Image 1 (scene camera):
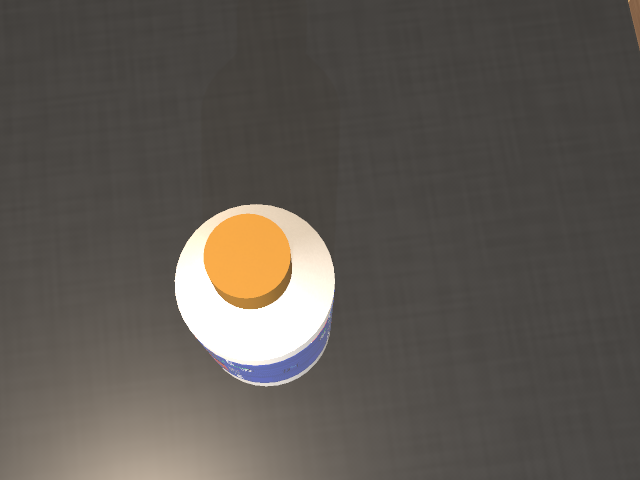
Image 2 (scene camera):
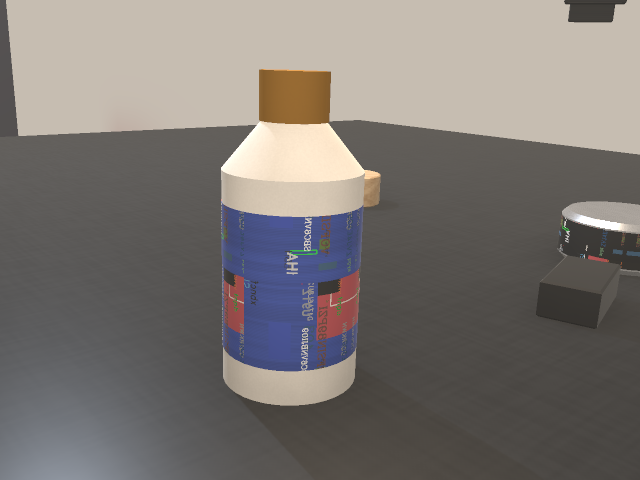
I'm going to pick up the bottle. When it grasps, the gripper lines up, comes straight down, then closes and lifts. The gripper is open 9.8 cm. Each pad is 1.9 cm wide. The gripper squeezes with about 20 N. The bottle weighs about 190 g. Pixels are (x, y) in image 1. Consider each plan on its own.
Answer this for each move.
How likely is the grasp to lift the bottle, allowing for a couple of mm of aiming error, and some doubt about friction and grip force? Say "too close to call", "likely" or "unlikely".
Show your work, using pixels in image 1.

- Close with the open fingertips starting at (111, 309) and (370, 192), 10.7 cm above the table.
Way in: clear.
The fingers overlap it by 2.2 cm from their tips.
Width at the pads: 2.8 cm
Once gripped, the pads press on it head-on.
Weight: about 190 g
Center of mass: (260, 300), 0.7 cm horizontally from the middle of where it's gripped
The pads can hold that.
Answer: likely

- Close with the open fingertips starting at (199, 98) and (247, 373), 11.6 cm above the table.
Way in: clear.
The fingers overlap it by 1.3 cm from their tips.
Width at the pads: 2.8 cm
Once gripped, the pads press on it head-on.
Weight: about 190 g
Center of mass: (260, 300), 0.7 cm horizontally from the middle of where it's gripped
The pads can hold that.
Answer: likely

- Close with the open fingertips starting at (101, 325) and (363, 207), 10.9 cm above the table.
Way in: clear.
The fingers overlap it by 2.0 cm from their tips.
Width at the pads: 2.8 cm
Once gripped, the pads press on it head-on.
Weight: about 190 g
Center of mass: (260, 300), 0.3 cm horizontally from the middle of where it's gripped
The pads can hold that.
Answer: likely

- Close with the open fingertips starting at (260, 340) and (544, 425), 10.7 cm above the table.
Way in: a finger hits the bottle at (259, 296).
Answer: unlikely

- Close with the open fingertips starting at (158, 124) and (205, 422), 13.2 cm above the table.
Way in: clear.
Between the pads: nothing. They close 0.4 cm short of it.
Answer: unlikely

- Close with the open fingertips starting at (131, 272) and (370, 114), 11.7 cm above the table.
Way in: clear.
The fingers overlap it by 1.2 cm from their tips.
They only catch its edge, so the first finger pushes it aside.
Answer: unlikely

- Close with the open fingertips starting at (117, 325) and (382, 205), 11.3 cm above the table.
Way in: clear.
The fingers overlap it by 1.6 cm from their tips.
Width at the pads: 2.7 cm
Once gripped, the pads press on it head-on.
Weight: about 190 g
Center of mass: (260, 300), 0.1 cm horizontally from the middle of where it's gripped
The pads can hold that.
Answer: likely

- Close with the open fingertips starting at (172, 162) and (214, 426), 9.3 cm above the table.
Way in: clear.
The fingers overlap it by 3.6 cm from their tips.
They meet a corner or a slope.
That's too steep for friction to hold.
Answer: unlikely
